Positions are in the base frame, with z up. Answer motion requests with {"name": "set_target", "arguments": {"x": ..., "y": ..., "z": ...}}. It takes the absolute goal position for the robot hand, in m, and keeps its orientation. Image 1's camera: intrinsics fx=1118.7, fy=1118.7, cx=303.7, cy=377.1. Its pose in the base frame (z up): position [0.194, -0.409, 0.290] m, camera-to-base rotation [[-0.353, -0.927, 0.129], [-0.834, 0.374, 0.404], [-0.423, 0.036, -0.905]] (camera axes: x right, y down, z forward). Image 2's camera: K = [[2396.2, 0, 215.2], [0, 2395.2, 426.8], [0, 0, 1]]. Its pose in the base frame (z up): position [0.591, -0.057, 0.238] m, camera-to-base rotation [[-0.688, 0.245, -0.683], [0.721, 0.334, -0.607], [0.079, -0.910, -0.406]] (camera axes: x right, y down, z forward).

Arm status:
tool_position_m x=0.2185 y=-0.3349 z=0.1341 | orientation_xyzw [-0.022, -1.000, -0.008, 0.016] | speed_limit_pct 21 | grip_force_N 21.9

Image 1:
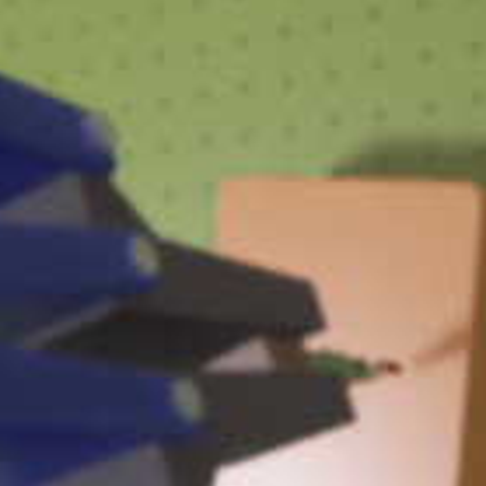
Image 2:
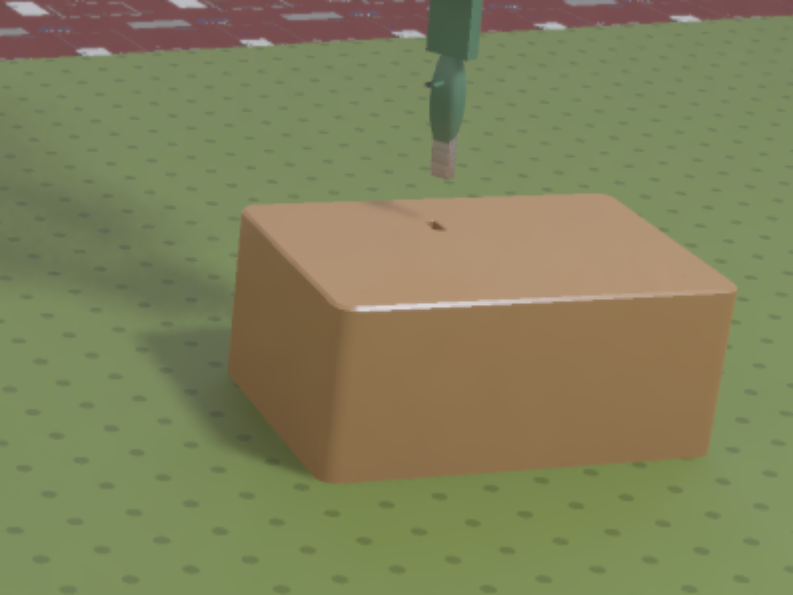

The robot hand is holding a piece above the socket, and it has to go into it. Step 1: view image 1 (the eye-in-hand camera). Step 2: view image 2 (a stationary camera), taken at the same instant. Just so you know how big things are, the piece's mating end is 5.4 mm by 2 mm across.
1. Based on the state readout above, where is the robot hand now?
x=0.2185 y=-0.3349 z=0.1341
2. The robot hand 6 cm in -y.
{"name": "set_target", "arguments": {"x": 0.2185, "y": -0.3949, "z": 0.1341}}
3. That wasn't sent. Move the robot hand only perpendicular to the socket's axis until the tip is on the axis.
{"name": "set_target", "arguments": {"x": 0.2200, "y": -0.3337, "z": 0.1341}}
